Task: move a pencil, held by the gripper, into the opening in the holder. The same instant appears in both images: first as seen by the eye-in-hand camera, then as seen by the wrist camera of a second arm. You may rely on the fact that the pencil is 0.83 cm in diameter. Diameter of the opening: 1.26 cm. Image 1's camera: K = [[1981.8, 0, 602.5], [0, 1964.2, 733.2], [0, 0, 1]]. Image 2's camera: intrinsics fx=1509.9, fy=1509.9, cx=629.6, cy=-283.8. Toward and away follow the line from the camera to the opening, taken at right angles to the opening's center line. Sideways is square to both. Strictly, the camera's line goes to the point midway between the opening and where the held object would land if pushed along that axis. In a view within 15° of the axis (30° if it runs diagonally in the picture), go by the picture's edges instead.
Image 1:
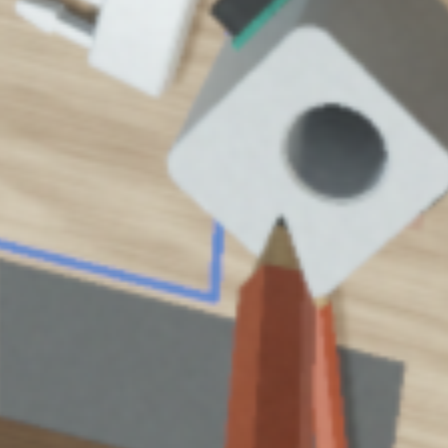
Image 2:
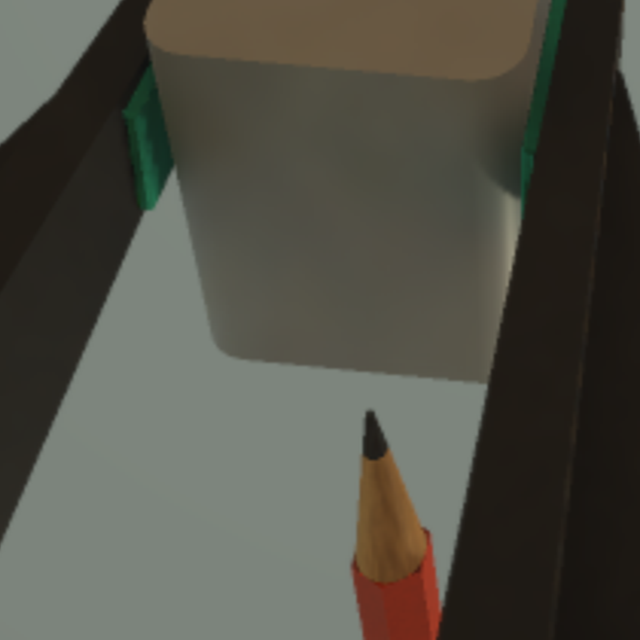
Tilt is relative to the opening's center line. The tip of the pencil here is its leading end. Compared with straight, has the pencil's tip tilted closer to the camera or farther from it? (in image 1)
Farther from the camera.
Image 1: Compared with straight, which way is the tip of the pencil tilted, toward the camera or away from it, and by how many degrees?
Away from the camera, 6°
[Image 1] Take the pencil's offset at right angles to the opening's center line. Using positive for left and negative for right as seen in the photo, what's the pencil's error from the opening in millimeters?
+3.5 mm
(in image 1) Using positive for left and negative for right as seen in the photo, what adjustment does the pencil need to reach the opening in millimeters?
-3.5 mm
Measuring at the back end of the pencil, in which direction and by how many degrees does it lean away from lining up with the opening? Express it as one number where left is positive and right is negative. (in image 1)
-7°
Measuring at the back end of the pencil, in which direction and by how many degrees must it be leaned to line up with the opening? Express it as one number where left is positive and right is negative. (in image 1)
+7°
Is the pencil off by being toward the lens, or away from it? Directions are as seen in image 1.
Toward the lens, 2.1 mm.
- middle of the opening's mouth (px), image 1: (336, 154)
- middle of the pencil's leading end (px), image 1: (281, 218)
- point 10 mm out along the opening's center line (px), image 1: (323, 190)
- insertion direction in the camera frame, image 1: [0.05, -0.66, 0.75]
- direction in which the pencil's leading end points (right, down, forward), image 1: [-0.10, -0.63, 0.77]
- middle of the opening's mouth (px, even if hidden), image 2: (398, 259)
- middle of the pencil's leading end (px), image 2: (369, 413)
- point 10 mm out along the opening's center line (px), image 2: (404, 327)
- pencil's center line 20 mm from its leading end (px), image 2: (391, 549)
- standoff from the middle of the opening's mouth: 23.8 mm
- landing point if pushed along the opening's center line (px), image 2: (351, 259)
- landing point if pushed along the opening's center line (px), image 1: (314, 128)
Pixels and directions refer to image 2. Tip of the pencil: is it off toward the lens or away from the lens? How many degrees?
Away from the lens, 9°
